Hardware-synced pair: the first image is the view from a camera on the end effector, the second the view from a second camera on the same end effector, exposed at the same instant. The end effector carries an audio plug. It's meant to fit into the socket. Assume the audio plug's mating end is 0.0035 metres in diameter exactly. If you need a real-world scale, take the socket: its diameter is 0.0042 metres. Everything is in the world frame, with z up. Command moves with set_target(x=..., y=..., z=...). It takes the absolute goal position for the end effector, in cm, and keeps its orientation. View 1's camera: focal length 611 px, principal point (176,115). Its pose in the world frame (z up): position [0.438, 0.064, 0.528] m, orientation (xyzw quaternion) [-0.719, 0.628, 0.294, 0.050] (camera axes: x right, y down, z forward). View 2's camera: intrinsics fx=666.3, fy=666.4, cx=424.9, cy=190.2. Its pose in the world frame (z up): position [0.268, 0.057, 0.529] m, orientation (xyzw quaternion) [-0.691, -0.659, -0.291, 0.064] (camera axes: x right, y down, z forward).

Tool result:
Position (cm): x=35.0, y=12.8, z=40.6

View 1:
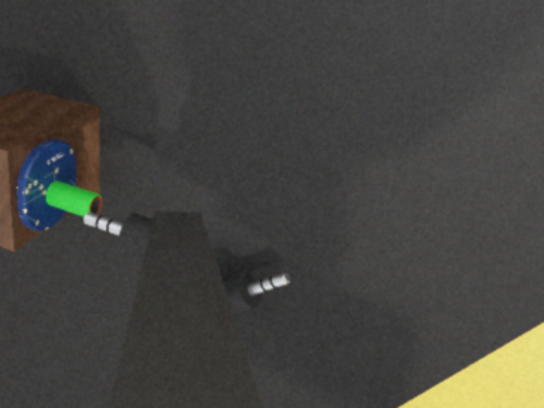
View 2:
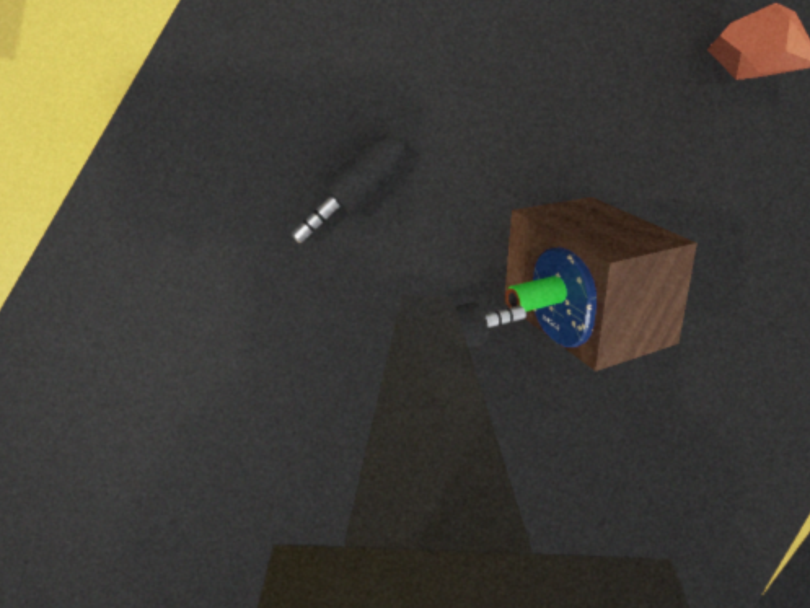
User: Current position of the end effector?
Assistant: x=35.0, y=12.8, z=40.6
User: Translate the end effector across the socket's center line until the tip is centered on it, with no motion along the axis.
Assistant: set_target(x=35.0, y=12.8, z=40.0)
